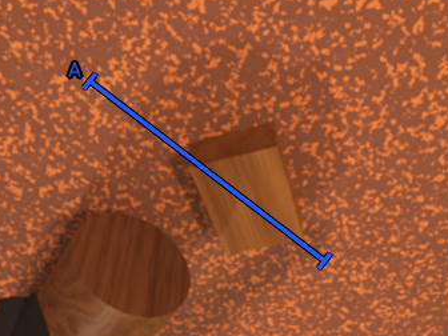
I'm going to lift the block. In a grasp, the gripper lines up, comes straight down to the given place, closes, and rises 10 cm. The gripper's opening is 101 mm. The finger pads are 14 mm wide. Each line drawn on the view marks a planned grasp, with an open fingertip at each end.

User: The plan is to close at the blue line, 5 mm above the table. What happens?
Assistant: It's held firmly, and lifts cleanly.
